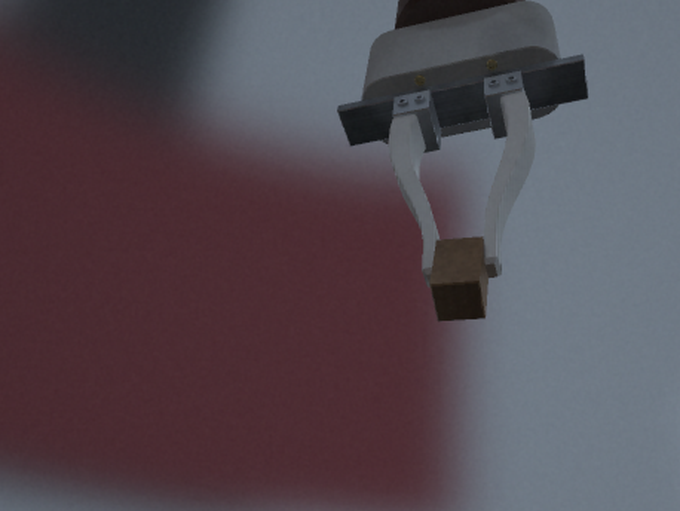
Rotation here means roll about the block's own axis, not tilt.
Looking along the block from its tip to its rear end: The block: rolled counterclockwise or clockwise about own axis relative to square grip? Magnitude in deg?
clockwise, 4°
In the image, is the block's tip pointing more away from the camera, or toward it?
toward
